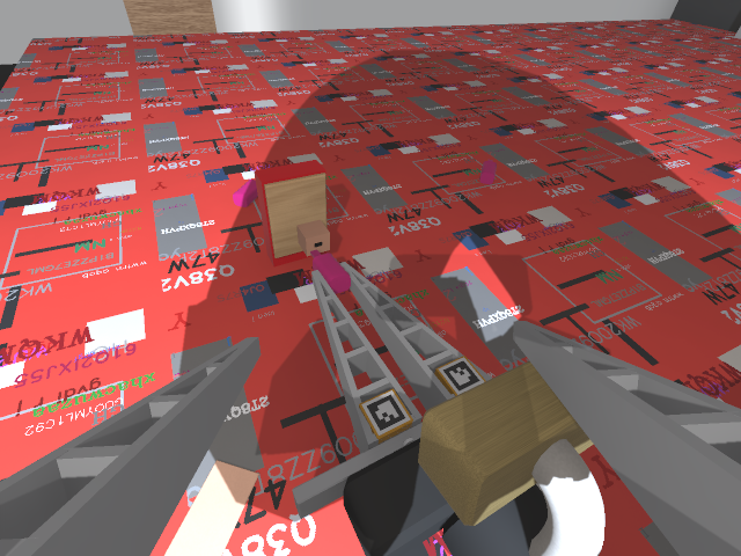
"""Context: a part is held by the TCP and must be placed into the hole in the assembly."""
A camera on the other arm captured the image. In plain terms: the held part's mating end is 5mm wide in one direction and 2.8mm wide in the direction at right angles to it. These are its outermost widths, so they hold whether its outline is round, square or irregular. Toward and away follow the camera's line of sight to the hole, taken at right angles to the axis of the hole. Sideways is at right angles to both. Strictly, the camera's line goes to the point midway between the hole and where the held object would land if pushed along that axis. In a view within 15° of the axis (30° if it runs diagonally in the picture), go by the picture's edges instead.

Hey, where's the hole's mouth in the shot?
(318, 244)
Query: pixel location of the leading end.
(313, 252)
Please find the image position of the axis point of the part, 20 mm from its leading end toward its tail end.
(325, 266)
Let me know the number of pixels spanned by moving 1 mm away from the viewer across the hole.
1.1
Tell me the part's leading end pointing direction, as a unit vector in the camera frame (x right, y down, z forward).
[-0.48, -0.50, 0.72]
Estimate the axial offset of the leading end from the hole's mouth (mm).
5
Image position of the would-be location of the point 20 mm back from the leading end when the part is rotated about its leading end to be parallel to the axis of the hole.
(325, 270)
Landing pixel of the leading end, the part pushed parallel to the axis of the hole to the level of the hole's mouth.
(311, 248)
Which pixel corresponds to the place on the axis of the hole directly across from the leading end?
(321, 248)
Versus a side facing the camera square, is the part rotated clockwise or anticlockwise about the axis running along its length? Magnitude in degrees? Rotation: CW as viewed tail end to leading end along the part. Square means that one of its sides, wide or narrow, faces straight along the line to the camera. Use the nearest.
Can't tell exactly from this view: somewhere between 53.0° clockwise and 4.0° clockwise. A closer look or another angle would help.
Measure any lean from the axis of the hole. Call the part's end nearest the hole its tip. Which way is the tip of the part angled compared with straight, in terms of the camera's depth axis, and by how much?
Away from the camera, 7.9°
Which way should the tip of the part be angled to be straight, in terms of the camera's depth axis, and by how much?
Toward the camera, 7.9°
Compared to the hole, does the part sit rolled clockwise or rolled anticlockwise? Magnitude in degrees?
Can't tell exactly from this view: probably between 41.0° clockwise and 9.0° anticlockwise. A closer look or another angle would help.
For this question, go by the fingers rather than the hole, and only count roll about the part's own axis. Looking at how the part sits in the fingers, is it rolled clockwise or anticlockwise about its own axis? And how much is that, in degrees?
Can't tell exactly from this view: probably between 38.0° clockwise and 12.0° anticlockwise. A closer look or another angle would help.
